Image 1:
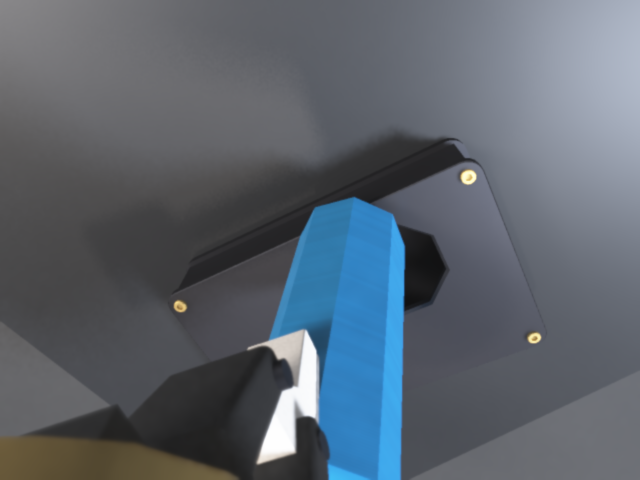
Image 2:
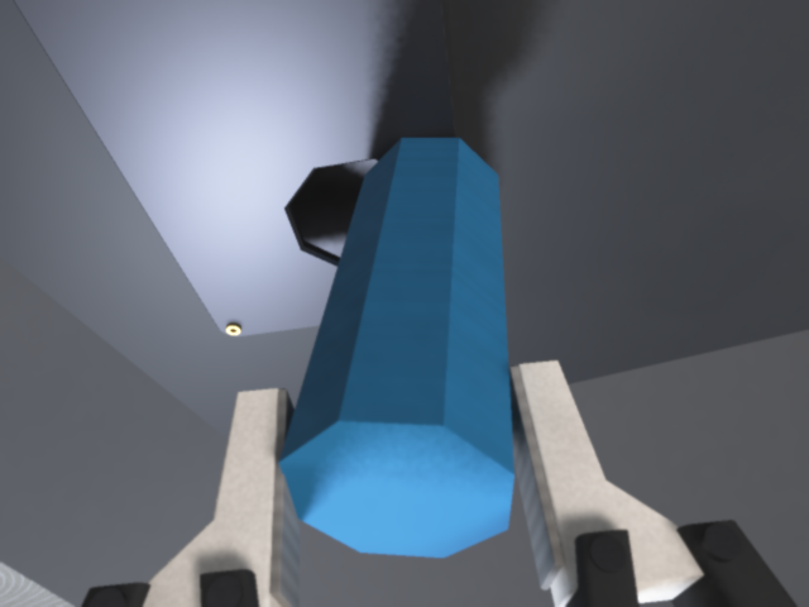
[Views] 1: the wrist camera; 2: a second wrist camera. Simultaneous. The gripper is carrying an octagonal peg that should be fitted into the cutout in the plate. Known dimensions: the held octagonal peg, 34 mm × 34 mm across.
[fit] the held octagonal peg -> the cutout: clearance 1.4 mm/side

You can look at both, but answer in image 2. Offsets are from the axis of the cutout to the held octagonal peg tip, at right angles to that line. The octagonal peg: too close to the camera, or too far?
Too close
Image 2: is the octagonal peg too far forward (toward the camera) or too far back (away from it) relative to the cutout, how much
too far forward, 9.4 mm
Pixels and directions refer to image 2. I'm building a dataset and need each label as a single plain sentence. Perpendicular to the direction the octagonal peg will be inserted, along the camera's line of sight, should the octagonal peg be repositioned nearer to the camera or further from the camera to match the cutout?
It should be repositioned further from the camera.
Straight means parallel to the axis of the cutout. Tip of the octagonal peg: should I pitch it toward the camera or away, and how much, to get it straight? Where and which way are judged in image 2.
Toward, 10°
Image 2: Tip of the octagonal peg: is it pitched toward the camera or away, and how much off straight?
Away, 10°
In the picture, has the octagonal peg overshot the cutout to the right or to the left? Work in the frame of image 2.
It has overshot to the right.
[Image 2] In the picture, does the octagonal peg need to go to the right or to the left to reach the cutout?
It needs to go to the left.
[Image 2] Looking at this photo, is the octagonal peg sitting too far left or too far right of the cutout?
It's sitting too far right.
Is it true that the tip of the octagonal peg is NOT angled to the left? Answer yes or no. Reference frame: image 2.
yes
